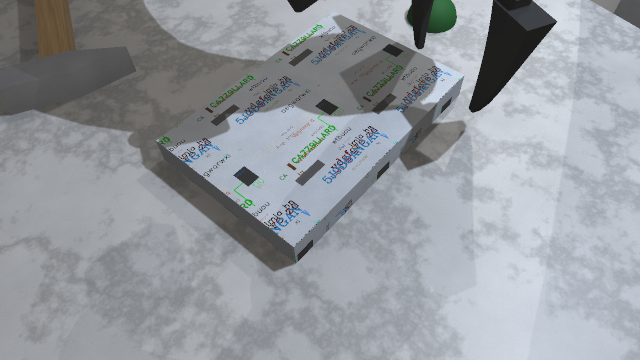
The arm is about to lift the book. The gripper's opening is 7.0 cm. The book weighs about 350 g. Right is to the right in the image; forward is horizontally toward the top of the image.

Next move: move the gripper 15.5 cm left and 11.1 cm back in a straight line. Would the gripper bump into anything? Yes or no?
Yes
